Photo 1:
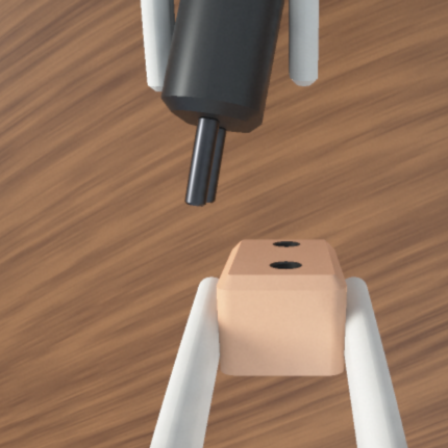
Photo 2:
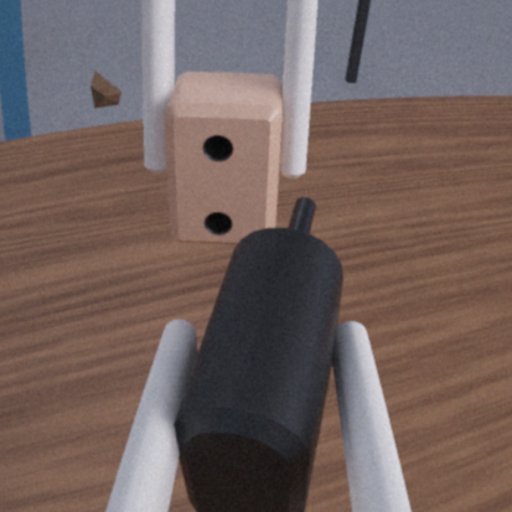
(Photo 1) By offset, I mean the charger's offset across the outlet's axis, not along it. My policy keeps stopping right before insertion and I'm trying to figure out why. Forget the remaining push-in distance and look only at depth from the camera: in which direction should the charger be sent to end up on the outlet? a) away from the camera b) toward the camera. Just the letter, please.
b
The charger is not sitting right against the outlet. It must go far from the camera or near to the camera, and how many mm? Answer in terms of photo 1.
Near to the camera, by 7.1 mm.
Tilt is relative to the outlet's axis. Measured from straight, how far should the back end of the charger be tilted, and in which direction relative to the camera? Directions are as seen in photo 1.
5.5°, toward the camera
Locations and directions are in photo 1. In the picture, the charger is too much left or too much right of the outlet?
Too much left
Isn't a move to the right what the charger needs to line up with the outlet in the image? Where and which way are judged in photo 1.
Yes
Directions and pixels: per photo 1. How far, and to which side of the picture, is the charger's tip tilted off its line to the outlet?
10.3° to the left
